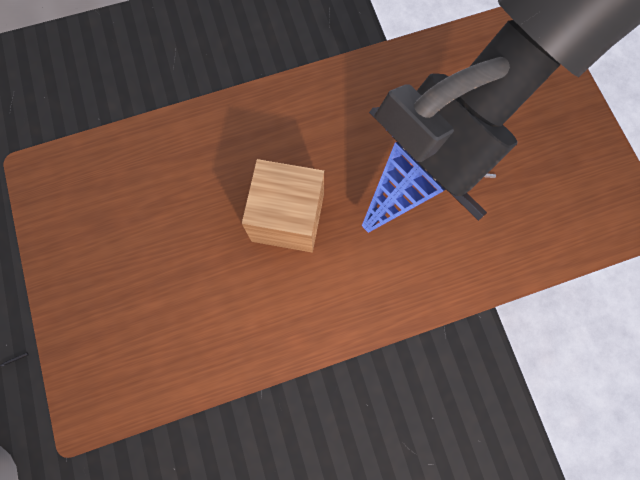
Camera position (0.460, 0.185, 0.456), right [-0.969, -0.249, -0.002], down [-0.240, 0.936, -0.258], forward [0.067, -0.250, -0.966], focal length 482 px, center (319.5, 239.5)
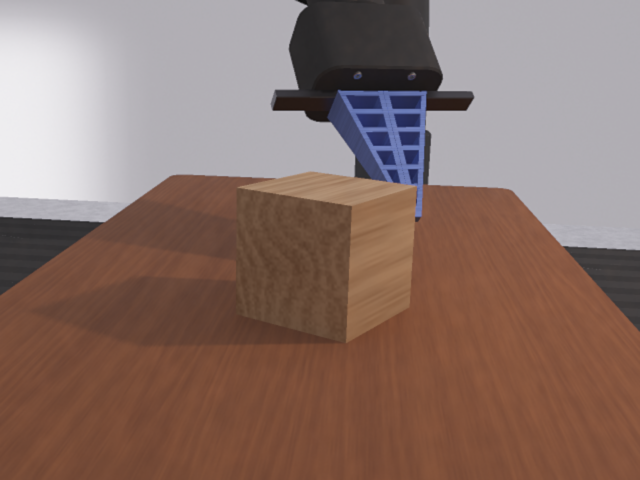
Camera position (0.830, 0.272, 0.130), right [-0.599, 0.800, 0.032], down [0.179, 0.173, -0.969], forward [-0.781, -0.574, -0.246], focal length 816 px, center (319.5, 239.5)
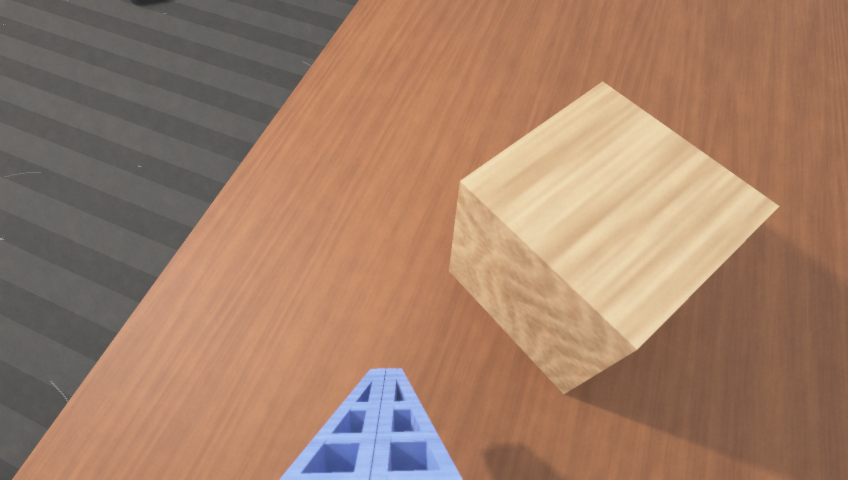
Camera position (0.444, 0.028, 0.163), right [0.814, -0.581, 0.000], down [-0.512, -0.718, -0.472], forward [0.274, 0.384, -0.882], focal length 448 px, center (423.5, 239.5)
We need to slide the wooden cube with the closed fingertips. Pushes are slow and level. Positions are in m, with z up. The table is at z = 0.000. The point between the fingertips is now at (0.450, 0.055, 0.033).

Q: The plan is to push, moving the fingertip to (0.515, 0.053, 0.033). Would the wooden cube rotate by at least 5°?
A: No

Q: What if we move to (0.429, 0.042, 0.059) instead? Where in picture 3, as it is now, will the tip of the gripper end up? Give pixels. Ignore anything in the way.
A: (324, 463)
